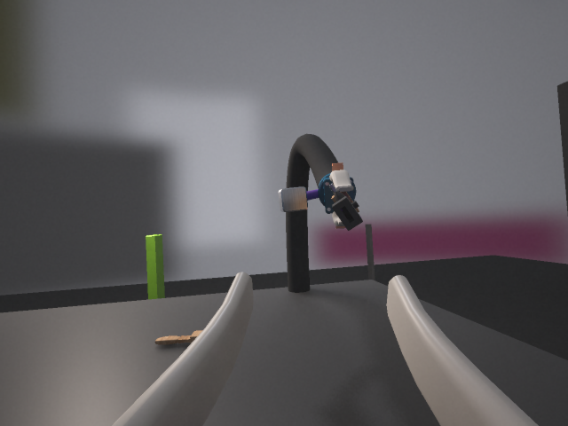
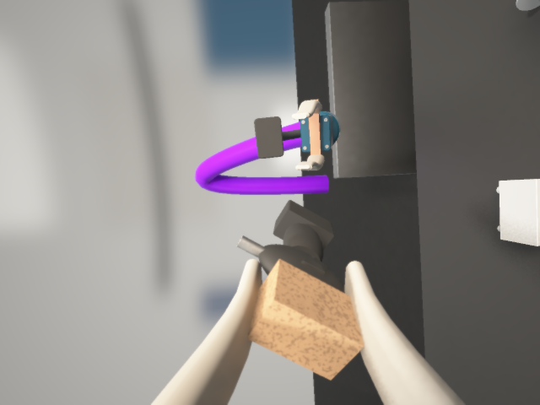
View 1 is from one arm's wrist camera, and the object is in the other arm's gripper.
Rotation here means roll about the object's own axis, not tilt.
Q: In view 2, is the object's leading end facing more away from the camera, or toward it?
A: away
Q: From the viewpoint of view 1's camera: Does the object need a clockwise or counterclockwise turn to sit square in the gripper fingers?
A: clockwise
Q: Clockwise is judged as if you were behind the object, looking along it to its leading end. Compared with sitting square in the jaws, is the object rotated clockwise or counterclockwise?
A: clockwise
